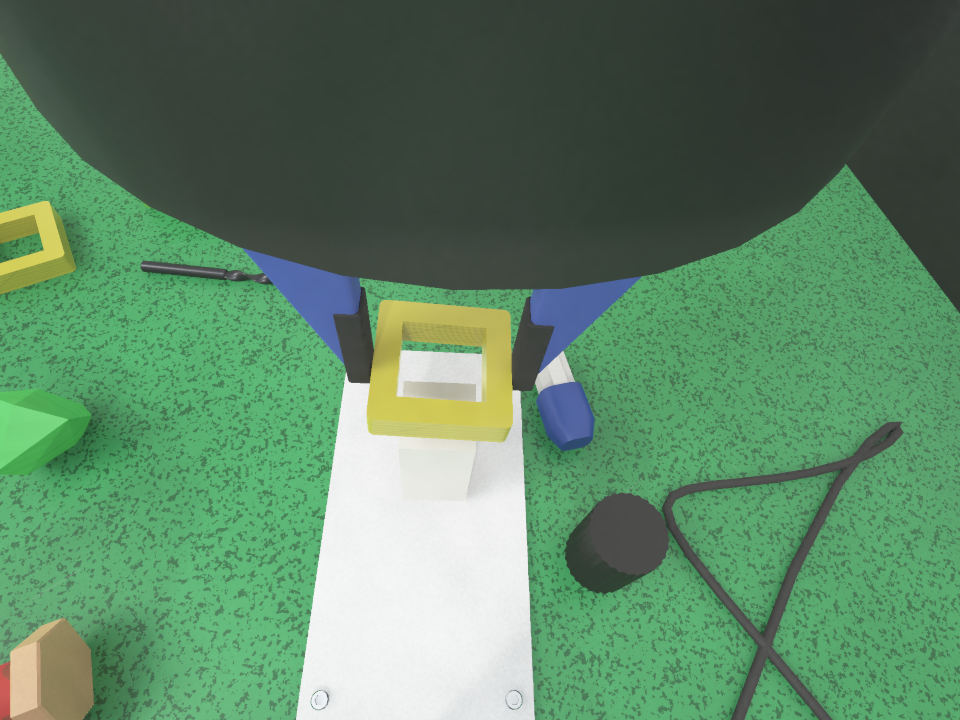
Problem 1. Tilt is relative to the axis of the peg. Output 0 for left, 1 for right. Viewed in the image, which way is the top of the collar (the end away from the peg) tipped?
1

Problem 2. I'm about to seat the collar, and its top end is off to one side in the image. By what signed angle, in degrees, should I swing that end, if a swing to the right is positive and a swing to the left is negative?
-3°

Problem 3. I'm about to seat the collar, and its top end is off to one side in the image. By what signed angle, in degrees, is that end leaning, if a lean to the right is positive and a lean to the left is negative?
3°

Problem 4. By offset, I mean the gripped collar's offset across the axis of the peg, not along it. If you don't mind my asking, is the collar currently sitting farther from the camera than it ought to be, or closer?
farther

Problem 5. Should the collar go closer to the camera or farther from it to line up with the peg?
Closer
